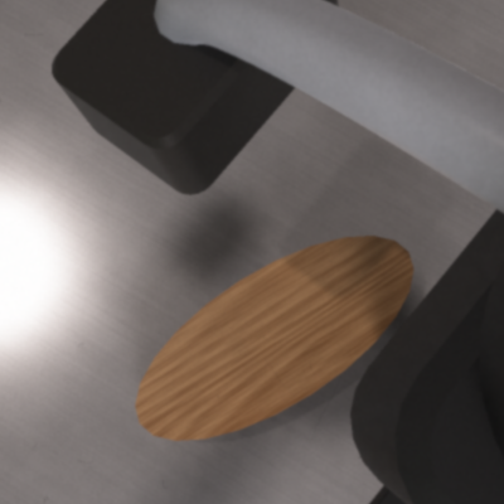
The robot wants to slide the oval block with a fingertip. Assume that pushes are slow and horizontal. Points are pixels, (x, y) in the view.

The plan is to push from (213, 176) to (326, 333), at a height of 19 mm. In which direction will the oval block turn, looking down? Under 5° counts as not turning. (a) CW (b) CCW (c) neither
a
